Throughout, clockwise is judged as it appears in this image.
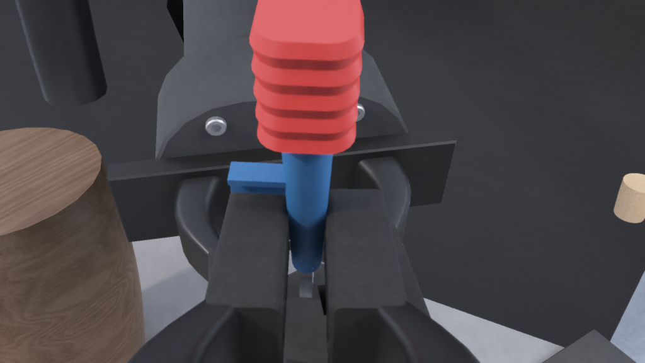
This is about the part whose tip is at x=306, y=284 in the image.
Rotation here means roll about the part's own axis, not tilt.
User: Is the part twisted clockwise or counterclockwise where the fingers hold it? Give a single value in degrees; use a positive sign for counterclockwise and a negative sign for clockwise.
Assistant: -2.8
